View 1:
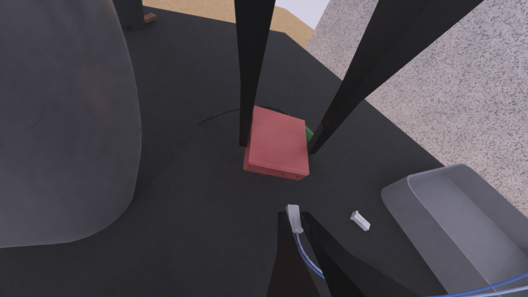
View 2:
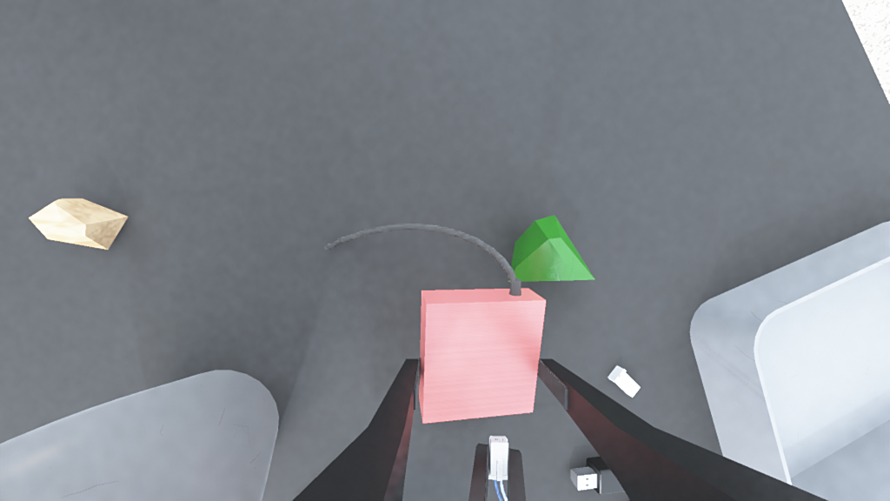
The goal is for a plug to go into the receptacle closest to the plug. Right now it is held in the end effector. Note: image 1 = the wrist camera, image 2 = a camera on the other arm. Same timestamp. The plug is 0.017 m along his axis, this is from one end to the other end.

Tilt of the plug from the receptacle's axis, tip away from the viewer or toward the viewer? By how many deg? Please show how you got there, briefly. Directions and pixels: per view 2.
Tip at [498, 439]
10 mm back along its center line: [498, 460]
If it were straight, that would be at [497, 457]
The difference has a component of 2.9 px toward the viewer
At about 1.83 px/mm, that's 2.9 / 1.83 = 1.6 mm
Its tail end leans asin(1.6 / 10) = 9° that way, so its tip points away from the viewer
Final answer: Away, 9°

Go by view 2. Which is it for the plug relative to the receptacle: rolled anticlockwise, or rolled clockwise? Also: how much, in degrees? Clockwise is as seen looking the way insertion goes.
Anticlockwise, 11°

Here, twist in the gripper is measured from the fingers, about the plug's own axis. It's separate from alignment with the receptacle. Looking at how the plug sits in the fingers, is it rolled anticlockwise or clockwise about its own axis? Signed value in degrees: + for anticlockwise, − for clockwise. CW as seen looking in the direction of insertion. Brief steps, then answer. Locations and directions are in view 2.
Across its tip, its midline runs from [490, 439] to [507, 439]
Square in the fingers, that would run from [489, 437] to [507, 440]
So it's rolled about 12° clockwise
Final answer: -12

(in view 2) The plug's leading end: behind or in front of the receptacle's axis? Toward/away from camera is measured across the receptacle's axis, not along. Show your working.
View 2: tip at [498, 439], receptacle at [504, 403]
View 1: tip at [292, 205], receptacle at [293, 176]
Let g be the gap along the axis, d the offset away from view 2's camera, and s the offset to the right in view 2
s ≈ -1.2 mm
In view 2 it looks 15.2 mm out along the axis: 0.79 g - 0.61 d = 15.2
In view 1 it looks 20.5 mm out along the axis: 0.94 g + 0.35 d + 0.03 s = 20.5
Solving: g = 21.0 mm, d = 2.3 mm
Final answer: Behind

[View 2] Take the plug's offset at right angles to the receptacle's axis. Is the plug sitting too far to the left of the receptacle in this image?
Yes

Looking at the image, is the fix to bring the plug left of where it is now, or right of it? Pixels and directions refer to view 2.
The fix is to bring it right.

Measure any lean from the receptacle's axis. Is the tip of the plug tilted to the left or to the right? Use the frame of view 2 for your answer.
The tip is tilted to the left.

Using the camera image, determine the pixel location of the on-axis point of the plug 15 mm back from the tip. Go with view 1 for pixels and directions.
[294, 228]

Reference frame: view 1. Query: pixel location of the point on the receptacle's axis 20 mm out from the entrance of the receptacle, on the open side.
[294, 203]

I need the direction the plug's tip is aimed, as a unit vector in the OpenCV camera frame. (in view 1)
[0.01, -0.78, 0.62]

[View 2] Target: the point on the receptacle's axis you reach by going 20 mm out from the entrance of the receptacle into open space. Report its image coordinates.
[501, 442]

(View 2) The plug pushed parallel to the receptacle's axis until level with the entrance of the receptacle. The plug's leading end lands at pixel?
[502, 399]

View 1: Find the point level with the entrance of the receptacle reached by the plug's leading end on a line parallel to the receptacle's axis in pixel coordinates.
[291, 177]

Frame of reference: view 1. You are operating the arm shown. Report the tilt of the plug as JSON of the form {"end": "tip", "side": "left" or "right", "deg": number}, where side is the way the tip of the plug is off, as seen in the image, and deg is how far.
{"end": "tip", "side": "left", "deg": 4}

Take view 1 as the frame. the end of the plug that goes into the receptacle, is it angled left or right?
left

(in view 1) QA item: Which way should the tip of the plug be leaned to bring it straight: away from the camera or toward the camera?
The tip should be leaned 9° toward the camera.
